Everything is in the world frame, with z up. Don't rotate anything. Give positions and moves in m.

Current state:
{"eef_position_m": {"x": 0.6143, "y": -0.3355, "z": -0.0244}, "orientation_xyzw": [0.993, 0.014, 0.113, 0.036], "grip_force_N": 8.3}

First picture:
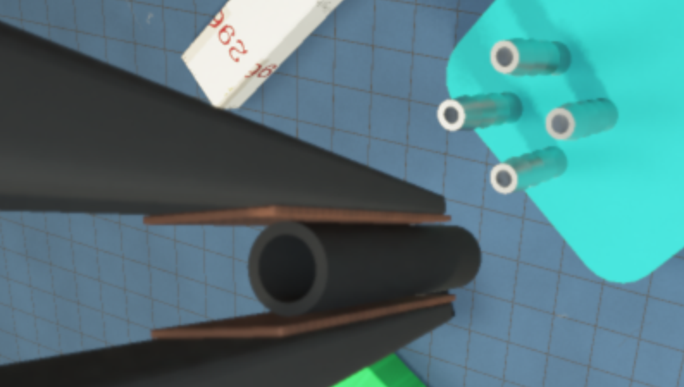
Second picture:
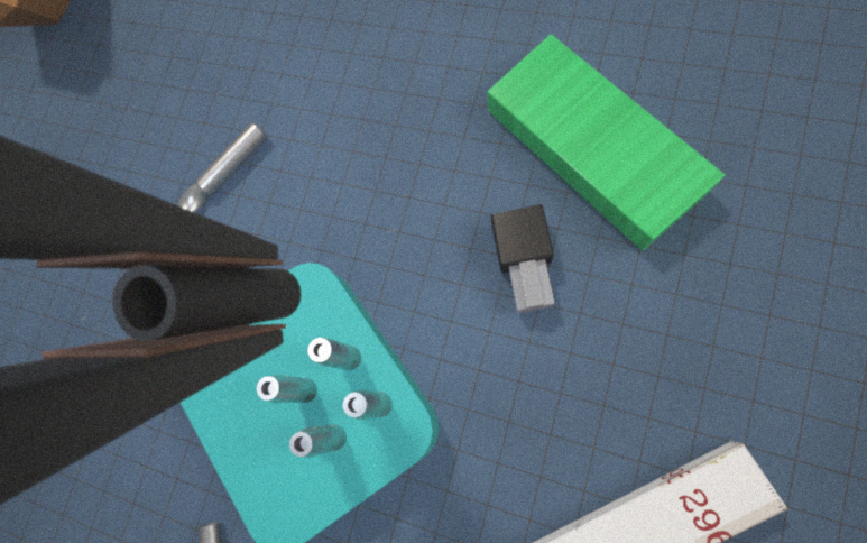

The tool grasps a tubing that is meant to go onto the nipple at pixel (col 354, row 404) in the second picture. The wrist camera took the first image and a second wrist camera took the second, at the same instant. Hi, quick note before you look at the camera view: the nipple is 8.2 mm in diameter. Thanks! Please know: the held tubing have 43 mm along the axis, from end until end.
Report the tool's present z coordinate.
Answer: -0.0244 m

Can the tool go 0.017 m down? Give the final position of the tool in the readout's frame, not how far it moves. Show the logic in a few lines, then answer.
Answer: Now at {"x": 0.6143, "y": -0.3355, "z": -0.0244}
Move by {"x": 0.0000, "y": 0.0000, "z": -0.0170}
x: 0.6143 + 0.0000 = 0.6143
y: -0.3355 + 0.0000 = -0.3355
z: -0.0244 - 0.0170 = -0.0414
=> {"x": 0.6143, "y": -0.3355, "z": -0.0414}
